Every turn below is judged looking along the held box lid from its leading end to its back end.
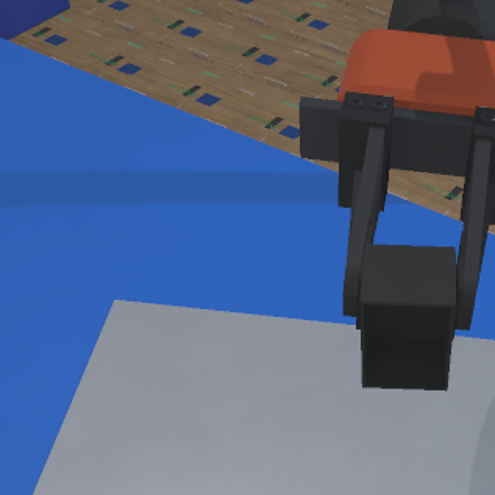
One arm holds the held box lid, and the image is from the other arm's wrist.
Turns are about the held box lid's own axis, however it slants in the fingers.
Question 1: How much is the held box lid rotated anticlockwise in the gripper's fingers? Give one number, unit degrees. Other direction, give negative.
3.1
